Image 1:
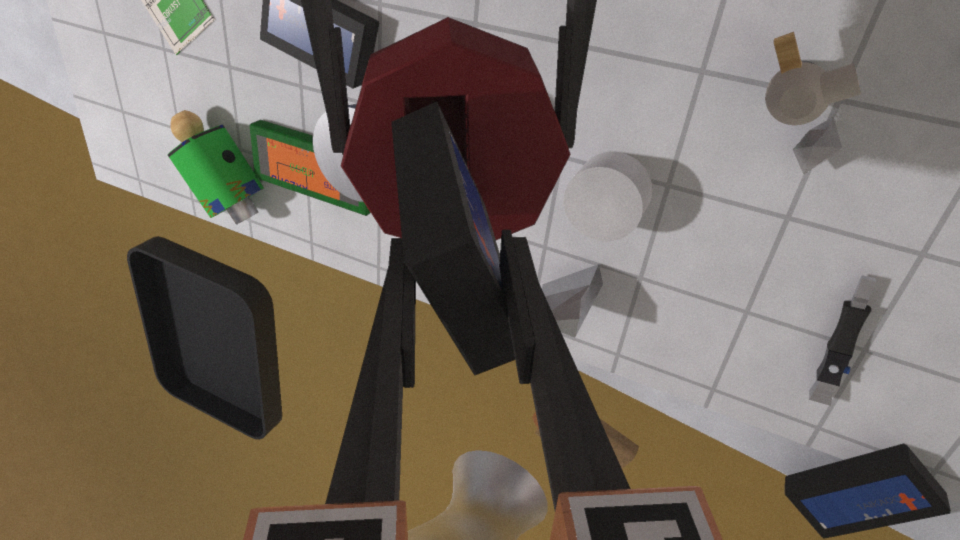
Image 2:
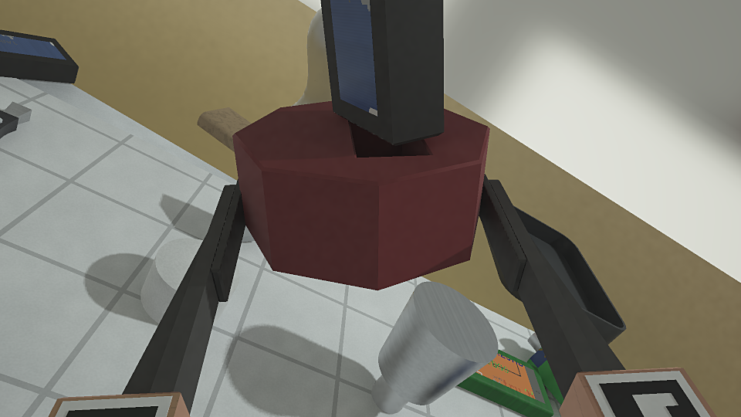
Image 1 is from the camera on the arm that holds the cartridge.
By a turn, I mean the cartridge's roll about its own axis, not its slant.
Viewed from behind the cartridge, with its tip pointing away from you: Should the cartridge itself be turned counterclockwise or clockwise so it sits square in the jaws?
Clockwise

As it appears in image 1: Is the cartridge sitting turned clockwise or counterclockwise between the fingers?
Counterclockwise

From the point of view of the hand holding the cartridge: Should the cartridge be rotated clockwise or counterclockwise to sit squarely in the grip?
Clockwise
